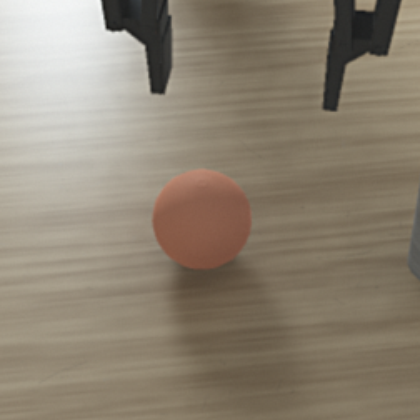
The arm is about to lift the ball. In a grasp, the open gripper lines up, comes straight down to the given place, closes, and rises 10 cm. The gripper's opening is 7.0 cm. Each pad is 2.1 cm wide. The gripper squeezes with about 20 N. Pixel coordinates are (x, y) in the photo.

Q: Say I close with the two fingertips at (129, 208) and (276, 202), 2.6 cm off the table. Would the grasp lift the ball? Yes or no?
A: Yes
